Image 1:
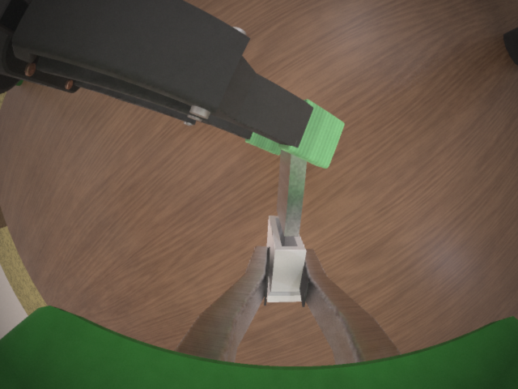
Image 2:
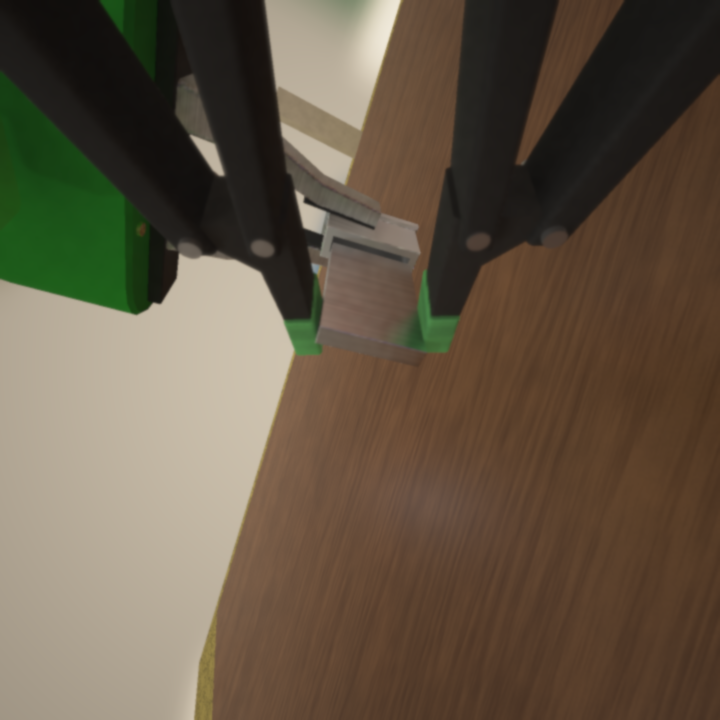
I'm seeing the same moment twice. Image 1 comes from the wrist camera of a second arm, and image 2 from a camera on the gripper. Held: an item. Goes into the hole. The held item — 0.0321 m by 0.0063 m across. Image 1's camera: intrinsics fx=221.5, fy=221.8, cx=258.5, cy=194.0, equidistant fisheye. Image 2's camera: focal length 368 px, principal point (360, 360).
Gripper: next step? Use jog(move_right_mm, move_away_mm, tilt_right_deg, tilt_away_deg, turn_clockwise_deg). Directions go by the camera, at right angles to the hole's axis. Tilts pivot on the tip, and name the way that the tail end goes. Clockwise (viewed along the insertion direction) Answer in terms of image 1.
jog(-0.2, 0.0, 0, 0, 0)

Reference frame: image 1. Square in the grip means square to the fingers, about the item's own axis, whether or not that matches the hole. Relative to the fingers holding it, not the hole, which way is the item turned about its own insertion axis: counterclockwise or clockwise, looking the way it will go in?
Clockwise

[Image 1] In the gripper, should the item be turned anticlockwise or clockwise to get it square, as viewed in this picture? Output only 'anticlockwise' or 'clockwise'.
anticlockwise
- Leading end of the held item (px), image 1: (286, 221)
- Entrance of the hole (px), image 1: (284, 230)
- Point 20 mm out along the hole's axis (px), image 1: (288, 190)
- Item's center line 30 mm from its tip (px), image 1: (291, 160)
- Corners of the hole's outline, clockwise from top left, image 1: (274, 217), (287, 217), (297, 246), (281, 246)
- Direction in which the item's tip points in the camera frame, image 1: [-0.05, 0.96, 0.27]
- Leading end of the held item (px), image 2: (369, 260)
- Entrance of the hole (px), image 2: (369, 255)
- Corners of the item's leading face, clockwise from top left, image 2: (332, 242), (410, 264), (404, 277), (329, 256)
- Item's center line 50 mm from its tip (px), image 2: (371, 337)
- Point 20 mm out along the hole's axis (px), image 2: (370, 279)
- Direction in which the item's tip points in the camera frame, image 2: [0.01, -0.66, 0.75]
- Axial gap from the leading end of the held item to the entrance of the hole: 4 mm
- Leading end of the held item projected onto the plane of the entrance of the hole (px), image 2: (369, 255)
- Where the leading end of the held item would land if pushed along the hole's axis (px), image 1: (285, 230)

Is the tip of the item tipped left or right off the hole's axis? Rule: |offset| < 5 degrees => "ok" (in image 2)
ok
